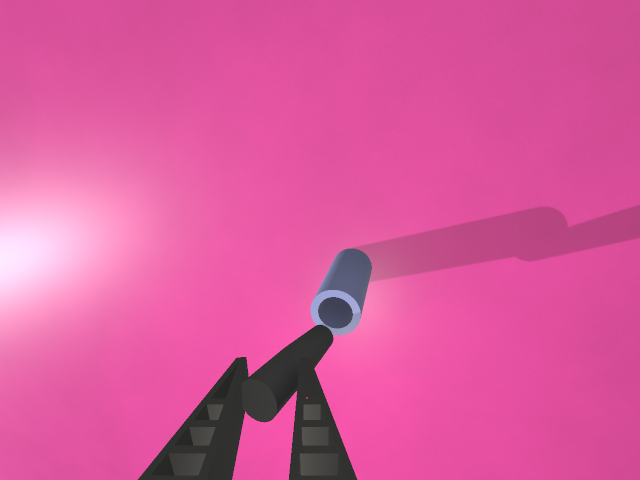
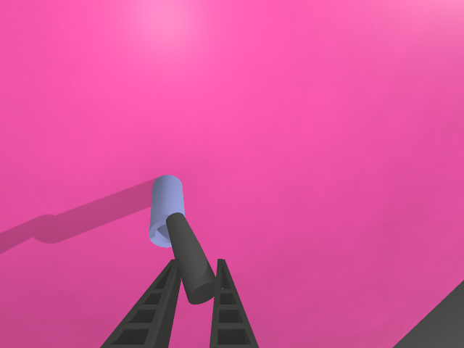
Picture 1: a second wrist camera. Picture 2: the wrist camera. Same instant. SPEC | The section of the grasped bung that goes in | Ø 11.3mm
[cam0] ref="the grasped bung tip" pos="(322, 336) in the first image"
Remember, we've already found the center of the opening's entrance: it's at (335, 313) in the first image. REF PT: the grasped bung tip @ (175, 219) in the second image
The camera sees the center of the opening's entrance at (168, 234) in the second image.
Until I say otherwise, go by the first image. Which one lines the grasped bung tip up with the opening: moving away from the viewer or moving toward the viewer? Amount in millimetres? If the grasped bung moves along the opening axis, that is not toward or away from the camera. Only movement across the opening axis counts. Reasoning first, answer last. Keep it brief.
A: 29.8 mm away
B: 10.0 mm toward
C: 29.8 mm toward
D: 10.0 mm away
The first image: leading end at (322, 336), opening at (335, 313)
The second image: leading end at (175, 219), opening at (168, 234)
Let g be the gap along the axis, d the offset away from the first image's camera, and s the offset to the right in the first image
s ≈ -1.4 mm
In the first image it looks 9.1 mm out along the axis: 0.53 g + 0.85 d + 0.01 s = 9.1
In the second image it looks -6.2 mm out along the axis: 0.68 g - 0.72 d - 0.14 s = -6.2
Solving: g = 1.2 mm, d = 10.0 mm
=> B
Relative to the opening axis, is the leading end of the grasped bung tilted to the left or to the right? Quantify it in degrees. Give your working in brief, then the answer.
Leading end at (322, 336)
30 mm back along its center line: (275, 382)
If it were straight, that would be at (298, 398)
The difference has a component of 26.6 px to the left
At about 3.65 px/mm, that's 26.6 / 3.65 = 7.3 mm
Its back end leans asin(7.3 / 30) = 14° that way, so its leading end points to the right
=> Right, 14°
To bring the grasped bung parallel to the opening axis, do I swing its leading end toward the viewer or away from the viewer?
Toward
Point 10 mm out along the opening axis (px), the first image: (329, 328)
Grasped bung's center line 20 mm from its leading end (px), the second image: (188, 253)
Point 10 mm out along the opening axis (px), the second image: (168, 249)
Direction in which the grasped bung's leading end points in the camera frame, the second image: [-0.43, -0.56, 0.71]
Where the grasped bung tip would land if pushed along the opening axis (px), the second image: (175, 217)
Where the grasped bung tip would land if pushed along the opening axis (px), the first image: (322, 334)
